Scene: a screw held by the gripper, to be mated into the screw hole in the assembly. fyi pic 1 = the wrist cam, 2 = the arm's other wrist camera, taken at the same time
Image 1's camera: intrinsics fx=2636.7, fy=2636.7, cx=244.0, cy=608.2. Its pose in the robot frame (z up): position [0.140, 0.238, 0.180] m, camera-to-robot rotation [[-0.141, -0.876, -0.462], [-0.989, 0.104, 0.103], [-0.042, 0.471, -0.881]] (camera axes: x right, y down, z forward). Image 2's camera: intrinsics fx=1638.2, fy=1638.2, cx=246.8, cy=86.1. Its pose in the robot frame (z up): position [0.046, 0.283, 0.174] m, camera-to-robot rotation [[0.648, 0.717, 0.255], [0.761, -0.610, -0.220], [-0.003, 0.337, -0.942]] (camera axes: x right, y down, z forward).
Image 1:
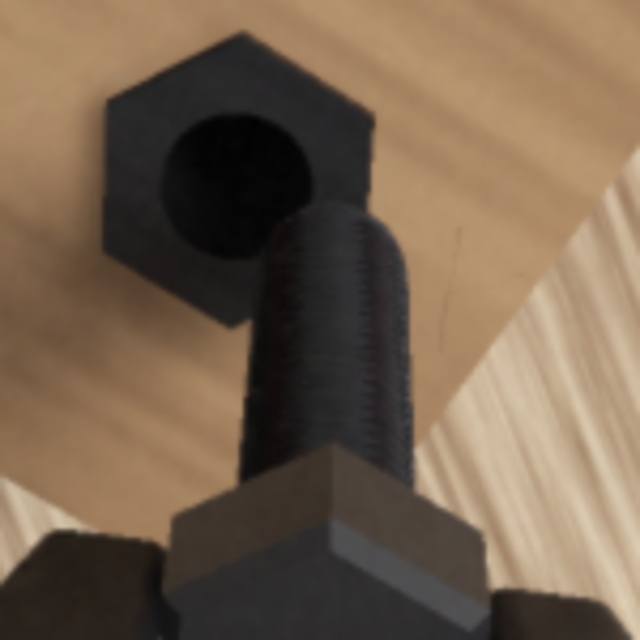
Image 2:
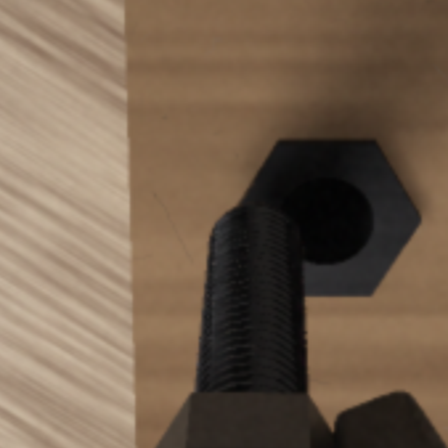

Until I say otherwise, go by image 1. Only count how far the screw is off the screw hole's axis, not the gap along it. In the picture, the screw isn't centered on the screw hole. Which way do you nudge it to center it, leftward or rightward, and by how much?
Leftward, 5.4 mm

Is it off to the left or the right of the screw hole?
right

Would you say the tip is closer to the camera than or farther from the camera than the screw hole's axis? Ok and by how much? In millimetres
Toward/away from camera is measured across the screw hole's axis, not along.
2.7 mm farther

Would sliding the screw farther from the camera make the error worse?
Yes

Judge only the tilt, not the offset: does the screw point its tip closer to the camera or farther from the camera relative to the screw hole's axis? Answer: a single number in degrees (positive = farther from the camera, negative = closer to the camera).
-1
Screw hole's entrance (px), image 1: (236, 187)
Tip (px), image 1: (332, 271)
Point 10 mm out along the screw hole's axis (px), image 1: (227, 253)
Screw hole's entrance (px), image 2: (326, 221)
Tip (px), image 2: (255, 244)
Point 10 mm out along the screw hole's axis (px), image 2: (331, 273)
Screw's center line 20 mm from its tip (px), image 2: (252, 360)
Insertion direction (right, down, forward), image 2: [0.00, -0.34, 0.94]
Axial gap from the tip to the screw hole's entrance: 4.2 mm
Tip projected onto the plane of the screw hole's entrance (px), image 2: (255, 223)
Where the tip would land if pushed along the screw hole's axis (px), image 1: (333, 243)
